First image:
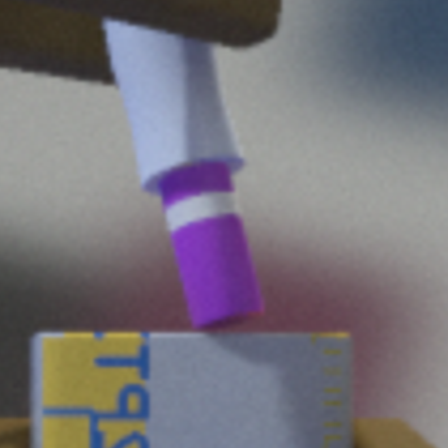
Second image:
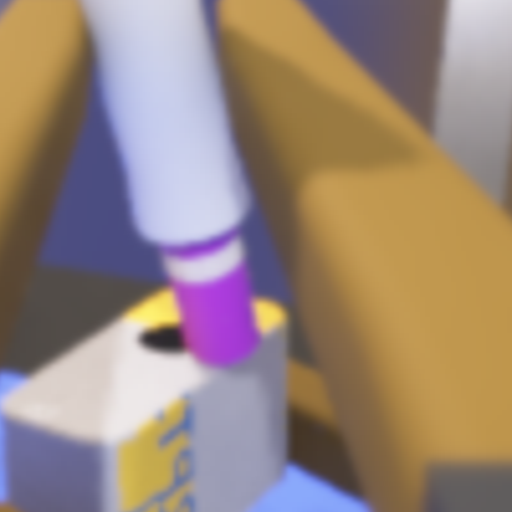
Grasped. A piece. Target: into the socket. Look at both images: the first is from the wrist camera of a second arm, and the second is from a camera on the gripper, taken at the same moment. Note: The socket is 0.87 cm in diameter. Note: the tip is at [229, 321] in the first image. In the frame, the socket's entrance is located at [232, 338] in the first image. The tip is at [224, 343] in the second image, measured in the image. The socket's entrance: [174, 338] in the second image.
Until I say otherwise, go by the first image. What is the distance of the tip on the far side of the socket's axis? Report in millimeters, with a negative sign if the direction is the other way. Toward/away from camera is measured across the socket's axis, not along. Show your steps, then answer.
The first image: tip at [229, 321], socket at [232, 338]
The second image: tip at [224, 343], socket at [174, 338]
Let g be the gap along the axis, d the offset away from the first image's camera, and s the offset to the right in the first image
s ≈ -0.3 mm
In the first image it looks 2.0 mm out along the axis: 1.0 g - 0.09 d = 2.0
In the second image it looks 5.6 mm across the axis (right is positive): -0.81 d + 0.59 s = 5.6
Solving: g = 1.4 mm, d = -7.1 mm
Final answer: -7.1
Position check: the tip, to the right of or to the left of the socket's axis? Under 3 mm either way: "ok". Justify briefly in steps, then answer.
Tip at [229, 321], socket at [232, 338]
Gap along the axis ≈ 1.3 mm
Pushed straight in, it lands at [229, 333]
Its miss has a component of 2.9 px to the left
Scale that way ≈ 8.46 px/mm
Offset = 2.9 / 8.46 = 0.3 mm
Final answer: ok
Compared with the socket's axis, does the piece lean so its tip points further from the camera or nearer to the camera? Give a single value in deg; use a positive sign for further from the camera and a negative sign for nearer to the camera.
-3
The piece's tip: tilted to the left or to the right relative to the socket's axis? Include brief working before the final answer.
Tip at [229, 321]
30 mm back along its center line: [168, 72]
If it were straight, that would be at [229, 60]
The difference has a component of 61.9 px to the left
At about 8.64 px/mm, that's 61.9 / 8.64 = 7.2 mm
Its back end leans asin(7.2 / 30) = 14° that way, so its tip points to the right
Final answer: Right
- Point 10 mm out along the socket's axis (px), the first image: [232, 256]
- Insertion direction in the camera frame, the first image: [0.00, 1.00, 0.01]
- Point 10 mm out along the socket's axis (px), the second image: [171, 257]
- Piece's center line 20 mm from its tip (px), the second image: [187, 190]
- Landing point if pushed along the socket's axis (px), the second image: [225, 354]
